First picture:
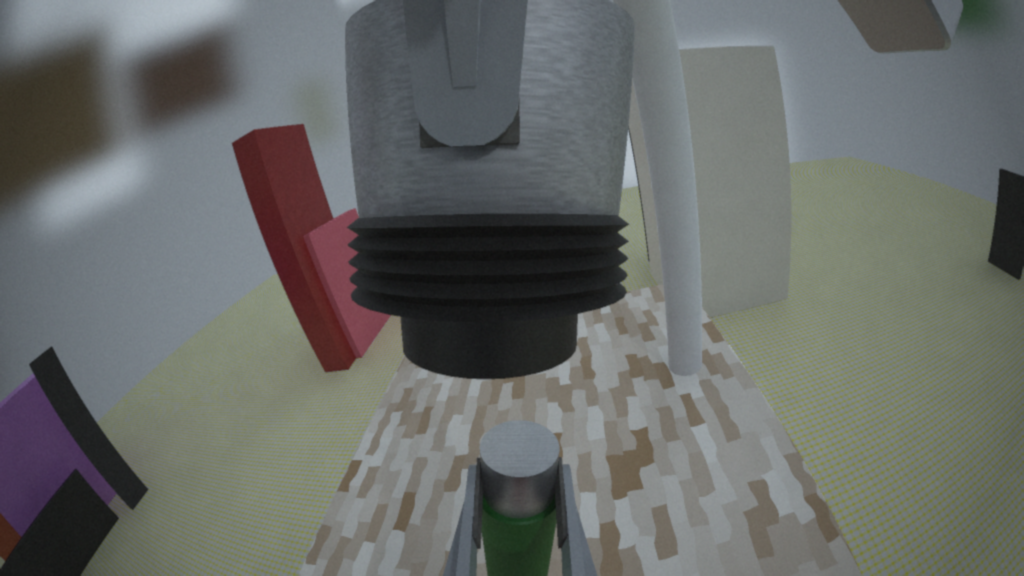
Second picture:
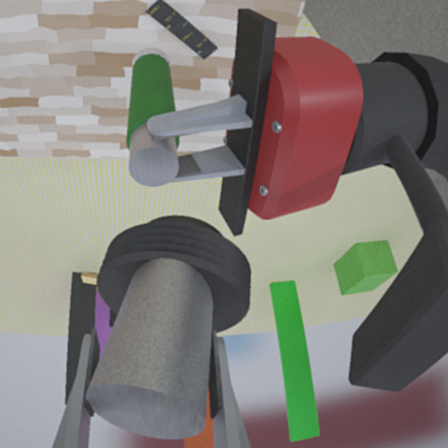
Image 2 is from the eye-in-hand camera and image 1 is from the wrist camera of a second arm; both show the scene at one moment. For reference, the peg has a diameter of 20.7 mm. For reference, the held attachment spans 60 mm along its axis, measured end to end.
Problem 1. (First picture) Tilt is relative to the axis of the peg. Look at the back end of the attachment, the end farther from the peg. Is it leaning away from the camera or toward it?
Away
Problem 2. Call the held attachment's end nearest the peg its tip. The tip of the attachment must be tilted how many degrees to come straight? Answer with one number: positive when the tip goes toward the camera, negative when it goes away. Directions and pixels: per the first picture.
-12°
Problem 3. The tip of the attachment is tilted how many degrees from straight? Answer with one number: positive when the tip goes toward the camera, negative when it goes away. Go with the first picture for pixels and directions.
+12°
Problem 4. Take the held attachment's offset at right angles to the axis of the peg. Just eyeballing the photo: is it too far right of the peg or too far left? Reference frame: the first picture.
It's too far left.
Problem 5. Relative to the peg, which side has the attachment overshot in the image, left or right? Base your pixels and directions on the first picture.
Left
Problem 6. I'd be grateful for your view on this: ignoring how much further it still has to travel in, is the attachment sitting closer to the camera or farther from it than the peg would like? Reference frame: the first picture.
closer
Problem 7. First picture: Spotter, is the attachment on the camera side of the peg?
Yes
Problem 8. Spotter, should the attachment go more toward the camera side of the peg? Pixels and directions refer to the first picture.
No
